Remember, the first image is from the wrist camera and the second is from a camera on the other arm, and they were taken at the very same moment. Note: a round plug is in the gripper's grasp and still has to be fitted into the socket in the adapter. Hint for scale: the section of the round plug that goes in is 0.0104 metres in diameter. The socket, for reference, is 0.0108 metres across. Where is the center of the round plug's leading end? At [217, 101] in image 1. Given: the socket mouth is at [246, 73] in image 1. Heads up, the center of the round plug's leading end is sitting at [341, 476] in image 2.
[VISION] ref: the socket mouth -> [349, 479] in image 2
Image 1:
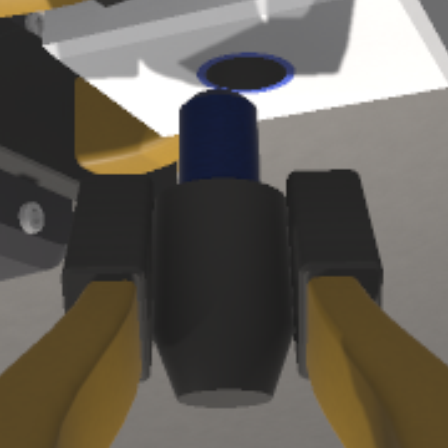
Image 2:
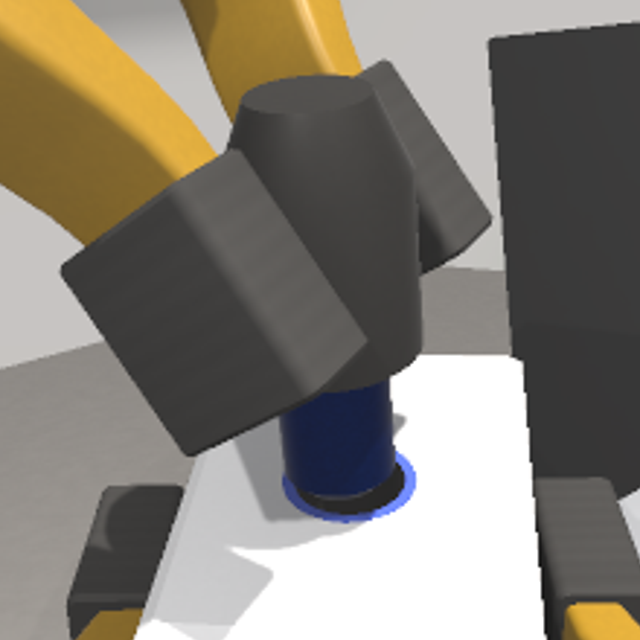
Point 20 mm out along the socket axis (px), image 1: [251, 222]
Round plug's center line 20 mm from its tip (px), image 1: [221, 250]
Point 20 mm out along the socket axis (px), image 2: [343, 297]
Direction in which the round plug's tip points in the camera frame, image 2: [0.08, 0.92, 0.39]
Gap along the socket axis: 3.3 mm
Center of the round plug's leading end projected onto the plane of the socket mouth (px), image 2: [342, 505]
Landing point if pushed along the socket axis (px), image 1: [217, 78]

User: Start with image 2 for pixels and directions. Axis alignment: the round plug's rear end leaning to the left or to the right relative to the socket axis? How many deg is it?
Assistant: Left, 2.5°

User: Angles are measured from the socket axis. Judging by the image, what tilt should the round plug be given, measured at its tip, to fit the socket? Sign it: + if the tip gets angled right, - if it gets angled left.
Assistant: -2.5°

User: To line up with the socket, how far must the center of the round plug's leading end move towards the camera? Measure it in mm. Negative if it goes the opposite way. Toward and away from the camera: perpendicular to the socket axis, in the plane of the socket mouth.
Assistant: -4.0

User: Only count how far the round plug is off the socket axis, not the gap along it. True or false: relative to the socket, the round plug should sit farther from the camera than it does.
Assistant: True
